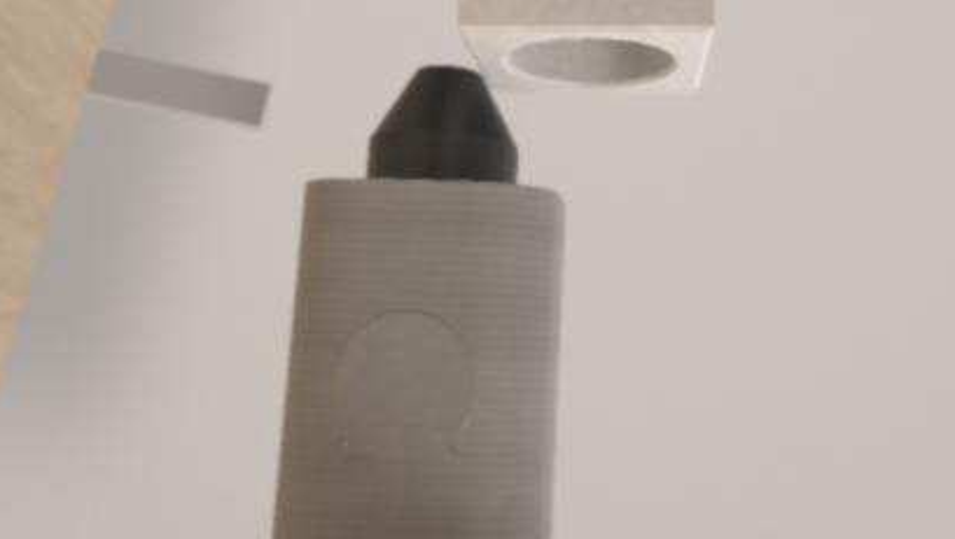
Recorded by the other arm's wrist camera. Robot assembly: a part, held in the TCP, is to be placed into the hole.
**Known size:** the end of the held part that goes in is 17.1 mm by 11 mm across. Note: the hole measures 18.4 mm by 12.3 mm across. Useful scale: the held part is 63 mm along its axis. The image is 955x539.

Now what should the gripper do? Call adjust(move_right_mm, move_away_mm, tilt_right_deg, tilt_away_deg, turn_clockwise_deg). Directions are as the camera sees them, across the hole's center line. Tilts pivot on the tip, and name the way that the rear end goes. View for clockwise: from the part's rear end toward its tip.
adjust(10.5, -3.5, 2, 0, 1)
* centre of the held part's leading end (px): (450, 75)
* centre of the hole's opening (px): (590, 65)
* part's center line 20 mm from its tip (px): (431, 347)
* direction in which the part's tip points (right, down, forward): [0.03, -0.96, 0.27]
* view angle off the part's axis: 80 degrees
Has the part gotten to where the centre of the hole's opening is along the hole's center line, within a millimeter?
yes
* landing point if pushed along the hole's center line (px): (450, 72)
